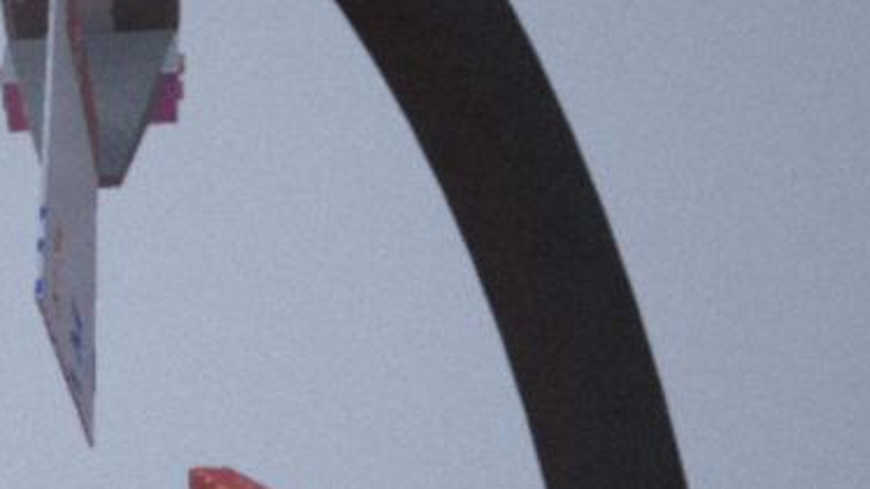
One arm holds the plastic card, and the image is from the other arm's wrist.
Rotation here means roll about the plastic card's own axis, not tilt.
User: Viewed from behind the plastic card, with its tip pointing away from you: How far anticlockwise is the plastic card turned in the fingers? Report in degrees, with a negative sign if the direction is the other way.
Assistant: -5
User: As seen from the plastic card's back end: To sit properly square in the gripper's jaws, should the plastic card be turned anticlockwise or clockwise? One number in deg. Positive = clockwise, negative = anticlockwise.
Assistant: -5
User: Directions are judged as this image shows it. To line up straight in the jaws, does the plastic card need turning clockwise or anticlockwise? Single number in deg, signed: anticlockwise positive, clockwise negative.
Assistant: -5
